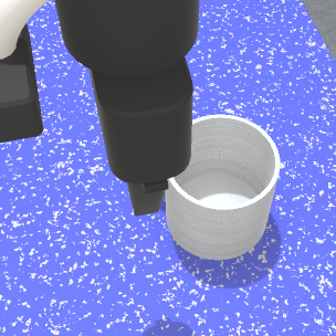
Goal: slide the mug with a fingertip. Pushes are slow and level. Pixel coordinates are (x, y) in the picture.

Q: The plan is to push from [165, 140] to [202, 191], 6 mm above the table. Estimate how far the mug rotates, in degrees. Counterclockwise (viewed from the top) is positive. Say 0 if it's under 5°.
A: 0
